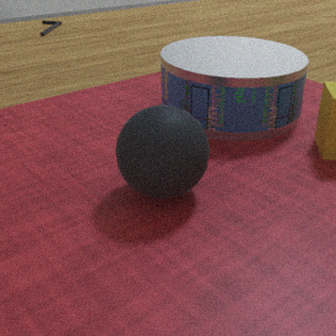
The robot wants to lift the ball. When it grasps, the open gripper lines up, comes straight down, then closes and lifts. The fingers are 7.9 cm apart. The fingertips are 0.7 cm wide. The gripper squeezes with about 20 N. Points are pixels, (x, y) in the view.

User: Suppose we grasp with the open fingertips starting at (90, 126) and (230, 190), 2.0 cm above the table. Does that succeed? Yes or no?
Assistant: Yes
